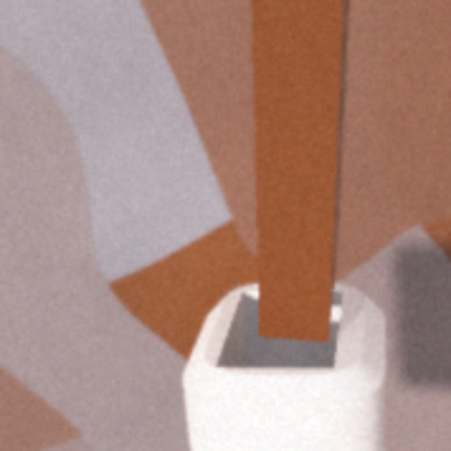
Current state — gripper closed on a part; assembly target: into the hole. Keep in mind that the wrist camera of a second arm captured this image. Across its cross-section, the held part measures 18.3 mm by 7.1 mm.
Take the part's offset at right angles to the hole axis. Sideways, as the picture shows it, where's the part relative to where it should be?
Too far right

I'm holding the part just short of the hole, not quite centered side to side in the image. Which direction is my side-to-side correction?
Leftward.

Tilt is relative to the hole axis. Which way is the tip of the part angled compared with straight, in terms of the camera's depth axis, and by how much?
Away from the camera, 17°

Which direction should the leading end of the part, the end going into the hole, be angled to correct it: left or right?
right

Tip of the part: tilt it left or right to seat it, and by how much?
Right by 3°

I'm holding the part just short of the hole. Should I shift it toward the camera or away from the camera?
I should shift it toward the camera.

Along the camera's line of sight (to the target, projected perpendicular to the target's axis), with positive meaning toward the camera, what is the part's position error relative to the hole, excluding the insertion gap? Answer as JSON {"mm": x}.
{"mm": -3.9}

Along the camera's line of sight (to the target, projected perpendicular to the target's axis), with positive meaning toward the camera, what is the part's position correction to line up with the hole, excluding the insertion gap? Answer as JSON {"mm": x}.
{"mm": 3.9}
